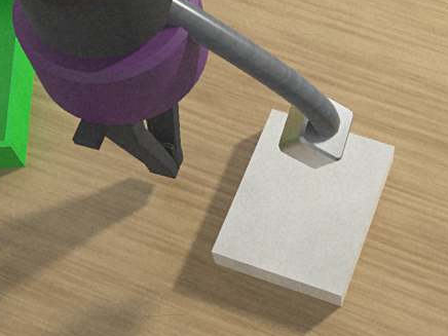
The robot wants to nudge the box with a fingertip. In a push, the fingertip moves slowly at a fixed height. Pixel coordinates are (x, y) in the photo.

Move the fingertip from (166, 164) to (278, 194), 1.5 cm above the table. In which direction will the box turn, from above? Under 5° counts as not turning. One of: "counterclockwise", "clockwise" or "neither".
neither
